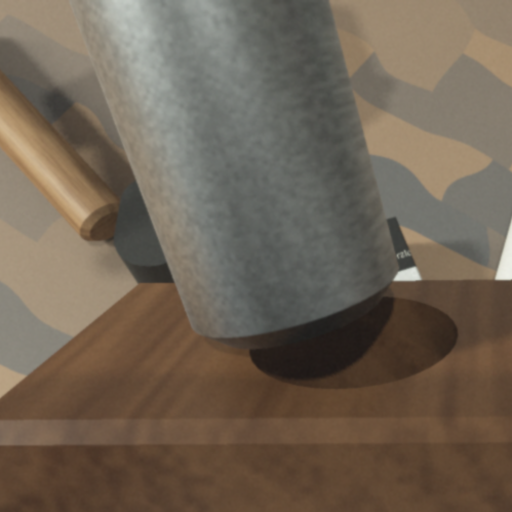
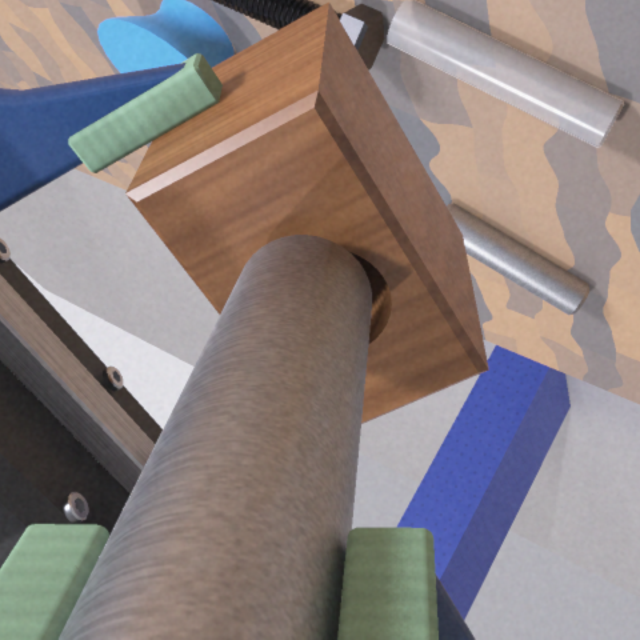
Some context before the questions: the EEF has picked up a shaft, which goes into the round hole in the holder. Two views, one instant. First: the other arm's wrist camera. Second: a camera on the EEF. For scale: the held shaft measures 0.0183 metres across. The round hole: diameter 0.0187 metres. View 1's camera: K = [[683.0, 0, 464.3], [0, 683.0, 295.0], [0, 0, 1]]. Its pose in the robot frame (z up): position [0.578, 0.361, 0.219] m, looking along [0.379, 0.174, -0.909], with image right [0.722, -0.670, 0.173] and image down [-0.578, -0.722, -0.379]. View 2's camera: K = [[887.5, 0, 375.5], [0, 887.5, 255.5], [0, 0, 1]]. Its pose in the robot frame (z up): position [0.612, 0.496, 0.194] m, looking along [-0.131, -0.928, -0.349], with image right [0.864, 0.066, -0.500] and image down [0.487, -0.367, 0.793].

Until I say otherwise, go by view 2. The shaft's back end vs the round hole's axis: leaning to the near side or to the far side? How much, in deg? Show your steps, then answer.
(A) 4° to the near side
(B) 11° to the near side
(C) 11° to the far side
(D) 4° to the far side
Leading end at (305, 293)
50 mm back along its center line: (243, 515)
If it were straight, that would be at (274, 604)
The difference has a component of 77.5 px to the near side
At about 7.9 px/mm, that's 77.5 / 7.9 = 9.8 mm
Its back end leans asin(9.8 / 50) = 11° that way, so its leading end points to the far side
=> B
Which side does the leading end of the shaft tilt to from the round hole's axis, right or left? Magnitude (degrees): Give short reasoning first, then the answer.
Leading end at (305, 293)
50 mm back along its center line: (243, 515)
If it were straight, that would be at (274, 604)
The difference has a component of 36.5 px left
At about 11.68 px/mm, that's 36.5 / 11.68 = 3.1 mm
Its back end leans asin(3.1 / 50) = 4° that way, so its leading end points right
=> 4° right
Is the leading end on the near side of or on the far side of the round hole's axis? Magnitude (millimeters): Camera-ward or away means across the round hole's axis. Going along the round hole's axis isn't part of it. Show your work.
View 2: leading end at (305, 293), round hole at (325, 304)
View 1: leading end at (304, 313), round hole at (355, 336)
Let g be the gap along the axis, d the offset away from view 2's camera, and s the offset to the right in view 2
s ≈ -2.9 mm
In view 2 it looks -1.3 mm out along the axis: 0.56 g + 0.83 d + 0.02 s = -1.3
In view 1 it looks 2.5 mm out along the axis: 0.9 g - 0.31 d + 0.3 s = 2.5
Solving: g = 2.6 mm, d = -3.3 mm
=> 3.3 mm to the near side
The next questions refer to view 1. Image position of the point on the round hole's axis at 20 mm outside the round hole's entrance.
(335, 110)
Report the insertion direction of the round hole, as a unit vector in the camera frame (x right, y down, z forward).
[0.02, 0.92, 0.39]
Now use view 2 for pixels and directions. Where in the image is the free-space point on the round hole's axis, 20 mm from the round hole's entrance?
(319, 396)
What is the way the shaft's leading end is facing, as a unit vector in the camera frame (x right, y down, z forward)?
[0.03, -0.33, 0.94]
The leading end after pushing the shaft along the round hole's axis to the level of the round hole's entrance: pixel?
(306, 283)
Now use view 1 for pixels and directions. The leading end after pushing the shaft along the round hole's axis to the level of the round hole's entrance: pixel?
(307, 339)
